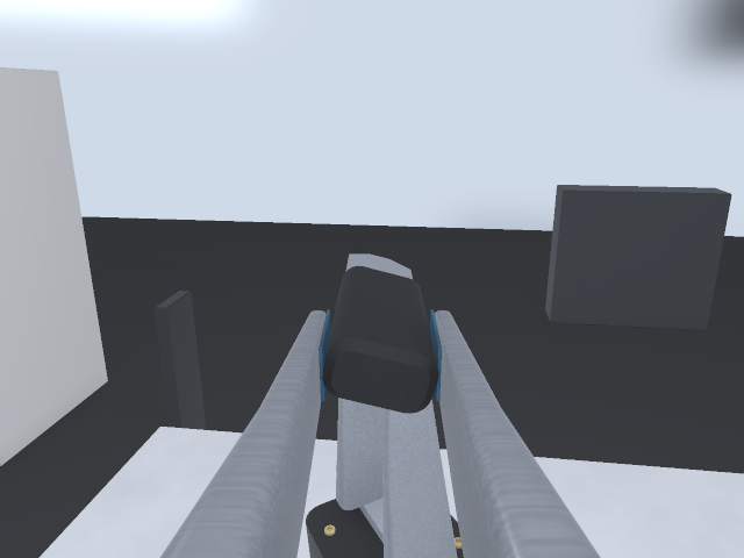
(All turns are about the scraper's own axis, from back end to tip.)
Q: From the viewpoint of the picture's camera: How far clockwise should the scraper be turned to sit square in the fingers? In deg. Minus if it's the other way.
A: -15
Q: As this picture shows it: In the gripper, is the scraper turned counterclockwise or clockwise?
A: clockwise
